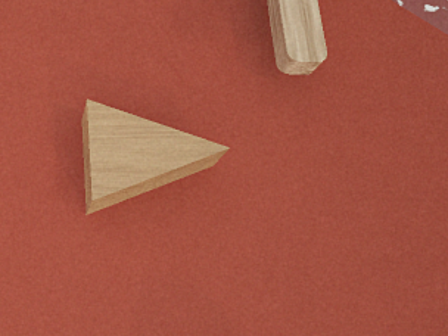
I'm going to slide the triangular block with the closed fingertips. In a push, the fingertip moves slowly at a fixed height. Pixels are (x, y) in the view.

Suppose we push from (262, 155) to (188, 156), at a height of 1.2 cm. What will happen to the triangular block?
It slides along with almost no turn.
